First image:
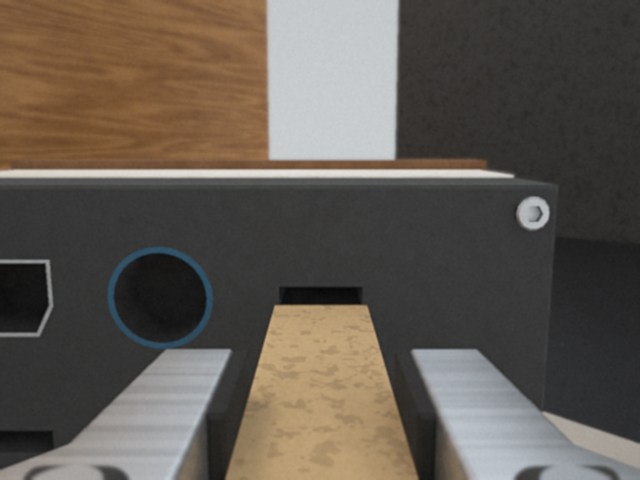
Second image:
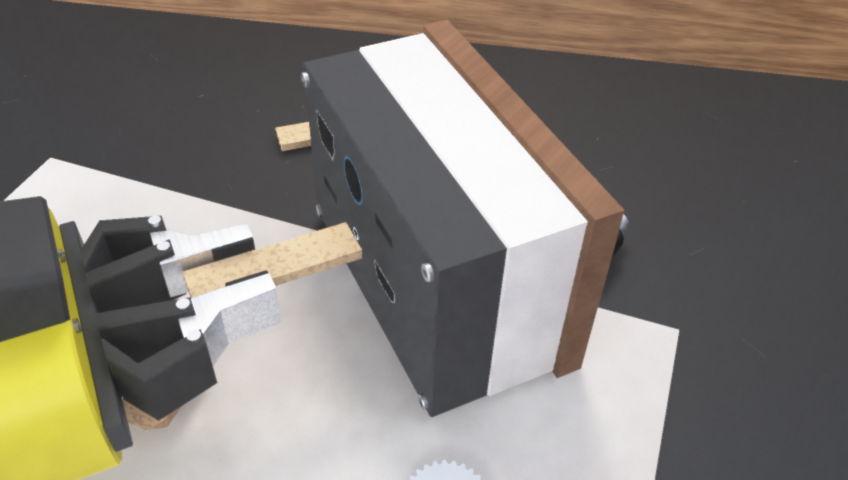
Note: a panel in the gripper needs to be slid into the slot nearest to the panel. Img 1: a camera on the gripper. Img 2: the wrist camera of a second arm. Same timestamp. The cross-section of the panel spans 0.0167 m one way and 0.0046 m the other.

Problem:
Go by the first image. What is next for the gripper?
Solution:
It's lined up and straight, so slide it straight in.
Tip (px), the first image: (321, 317)
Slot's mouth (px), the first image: (320, 298)
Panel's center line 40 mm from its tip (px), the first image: (321, 425)
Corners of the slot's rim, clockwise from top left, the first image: (278, 286), (362, 286), (362, 310), (279, 310)
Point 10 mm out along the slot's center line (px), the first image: (320, 312)
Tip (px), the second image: (354, 239)
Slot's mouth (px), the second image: (383, 230)
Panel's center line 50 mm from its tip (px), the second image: (229, 278)
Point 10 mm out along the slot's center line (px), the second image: (360, 237)
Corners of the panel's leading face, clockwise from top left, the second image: (346, 222), (362, 249), (362, 258), (346, 230)
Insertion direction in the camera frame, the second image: [0.90, -0.29, 0.32]
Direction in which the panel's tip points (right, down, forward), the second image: [0.90, -0.29, 0.32]
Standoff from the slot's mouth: 13 mm
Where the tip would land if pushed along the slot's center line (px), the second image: (383, 230)
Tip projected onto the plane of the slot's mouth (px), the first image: (321, 298)
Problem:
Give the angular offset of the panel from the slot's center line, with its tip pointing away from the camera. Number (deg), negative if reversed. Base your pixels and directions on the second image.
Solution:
0
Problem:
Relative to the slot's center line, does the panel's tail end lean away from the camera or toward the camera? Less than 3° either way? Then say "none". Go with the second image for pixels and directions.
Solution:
none
